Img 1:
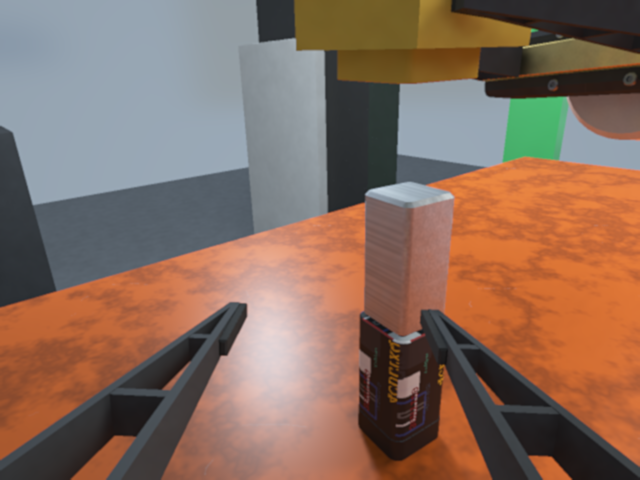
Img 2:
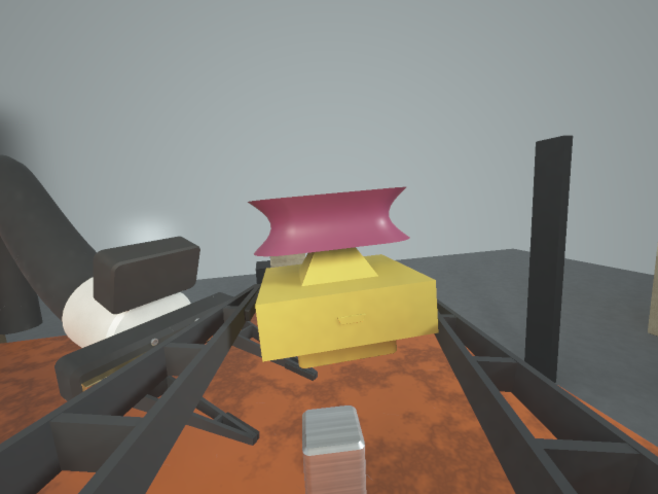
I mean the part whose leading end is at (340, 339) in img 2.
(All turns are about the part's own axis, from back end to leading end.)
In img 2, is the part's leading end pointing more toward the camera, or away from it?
away
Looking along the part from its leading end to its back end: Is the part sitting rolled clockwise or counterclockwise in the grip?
clockwise
